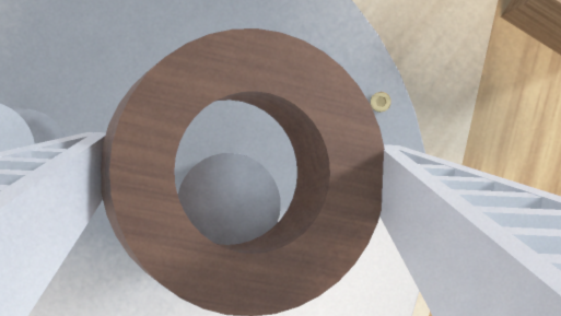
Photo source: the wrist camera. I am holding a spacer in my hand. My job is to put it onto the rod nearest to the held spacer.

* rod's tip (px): (228,204)
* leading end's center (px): (228,172)
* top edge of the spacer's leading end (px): (227,44)
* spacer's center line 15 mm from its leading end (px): (249,172)
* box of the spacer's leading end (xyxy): [100, 45, 347, 300]
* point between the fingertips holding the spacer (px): (240,168)
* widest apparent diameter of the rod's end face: 104 px
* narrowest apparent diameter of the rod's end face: 103 px
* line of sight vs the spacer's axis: 15°
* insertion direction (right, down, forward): [0.03, -0.01, 1.00]
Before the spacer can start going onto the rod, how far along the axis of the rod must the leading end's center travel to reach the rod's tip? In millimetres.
Hard to tell from nearly end-on: roughly 5 to 23 mm. A side view would settle it.
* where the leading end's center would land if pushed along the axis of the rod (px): (229,171)
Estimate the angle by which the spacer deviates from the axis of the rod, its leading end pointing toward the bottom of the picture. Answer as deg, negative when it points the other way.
+1
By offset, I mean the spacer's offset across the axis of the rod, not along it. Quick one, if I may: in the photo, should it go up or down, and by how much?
Down, 7.2 mm
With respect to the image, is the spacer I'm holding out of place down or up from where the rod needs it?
up
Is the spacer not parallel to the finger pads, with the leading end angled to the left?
yes
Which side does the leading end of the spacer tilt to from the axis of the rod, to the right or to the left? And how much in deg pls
left, 16°
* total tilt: 16°
